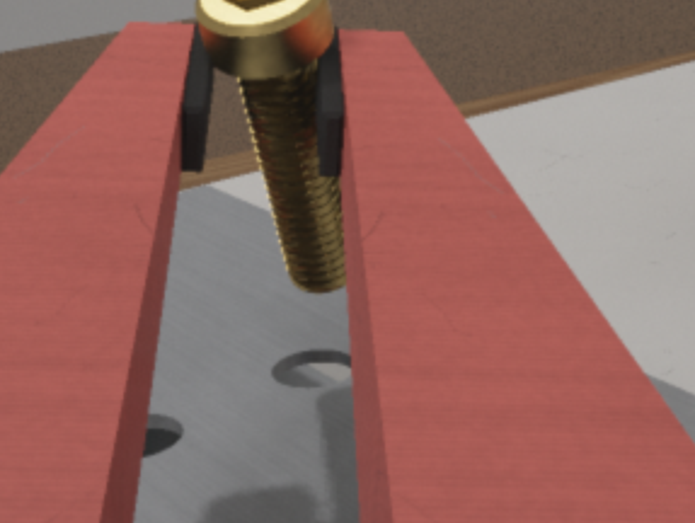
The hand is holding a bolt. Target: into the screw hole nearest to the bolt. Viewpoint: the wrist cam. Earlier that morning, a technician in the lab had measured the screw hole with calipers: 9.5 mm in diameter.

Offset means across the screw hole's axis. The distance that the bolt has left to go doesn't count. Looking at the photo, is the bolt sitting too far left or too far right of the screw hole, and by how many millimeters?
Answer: Too far right, 2 mm
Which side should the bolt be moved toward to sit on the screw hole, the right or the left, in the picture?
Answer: left
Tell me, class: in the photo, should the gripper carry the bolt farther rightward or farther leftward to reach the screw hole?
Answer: It should carry it farther leftward.
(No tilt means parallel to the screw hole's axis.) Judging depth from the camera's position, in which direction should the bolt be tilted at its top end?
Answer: Away from the camera's position
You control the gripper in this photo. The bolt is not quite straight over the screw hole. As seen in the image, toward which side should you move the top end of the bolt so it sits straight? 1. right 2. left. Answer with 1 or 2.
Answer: 1
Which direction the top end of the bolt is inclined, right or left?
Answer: It is inclined to the left.
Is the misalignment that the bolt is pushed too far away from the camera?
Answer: No
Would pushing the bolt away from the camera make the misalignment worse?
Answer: No
